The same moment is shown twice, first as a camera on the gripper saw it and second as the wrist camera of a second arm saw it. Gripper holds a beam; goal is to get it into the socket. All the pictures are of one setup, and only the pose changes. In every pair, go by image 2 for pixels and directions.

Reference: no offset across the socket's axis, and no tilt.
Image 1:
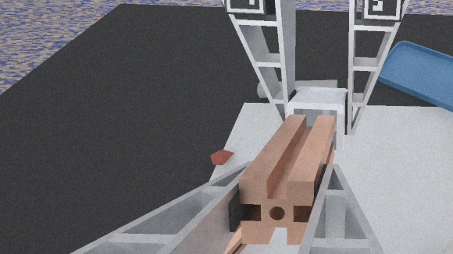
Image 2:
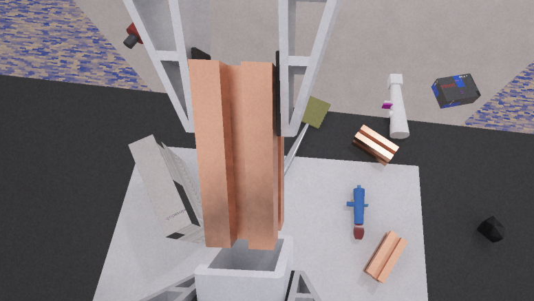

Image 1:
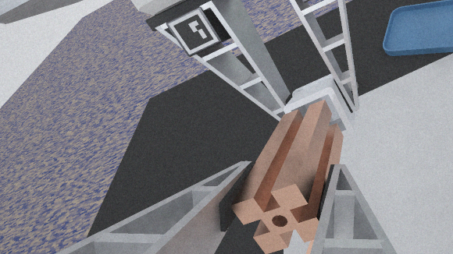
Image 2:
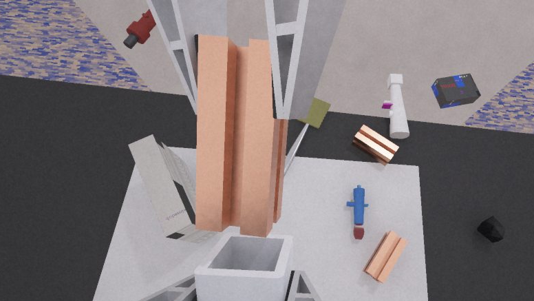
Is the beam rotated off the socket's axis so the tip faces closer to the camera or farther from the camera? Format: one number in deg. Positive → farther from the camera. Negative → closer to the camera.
-4.8
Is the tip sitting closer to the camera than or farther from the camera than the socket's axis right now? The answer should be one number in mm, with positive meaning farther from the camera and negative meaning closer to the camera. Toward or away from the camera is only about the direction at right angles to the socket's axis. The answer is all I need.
-1.9
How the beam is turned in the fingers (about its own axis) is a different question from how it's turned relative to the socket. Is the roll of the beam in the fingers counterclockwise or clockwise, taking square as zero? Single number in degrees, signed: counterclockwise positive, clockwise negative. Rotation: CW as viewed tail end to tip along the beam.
24.6
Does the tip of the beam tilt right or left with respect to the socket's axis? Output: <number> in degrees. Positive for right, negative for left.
-5.0

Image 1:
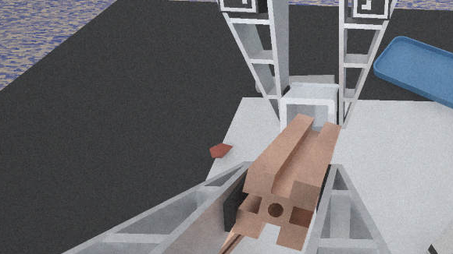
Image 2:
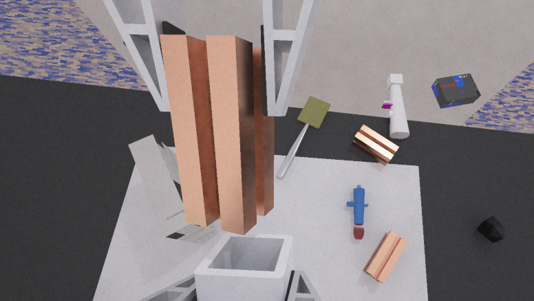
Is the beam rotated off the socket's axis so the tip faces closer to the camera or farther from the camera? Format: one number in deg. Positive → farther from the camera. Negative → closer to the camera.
4.8
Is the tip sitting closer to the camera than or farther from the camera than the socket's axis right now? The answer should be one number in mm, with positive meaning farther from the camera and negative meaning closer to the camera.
3.8
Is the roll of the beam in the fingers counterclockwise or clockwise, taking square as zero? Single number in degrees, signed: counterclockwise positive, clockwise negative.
-14.2
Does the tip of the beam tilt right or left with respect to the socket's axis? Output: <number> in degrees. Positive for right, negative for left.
0.0
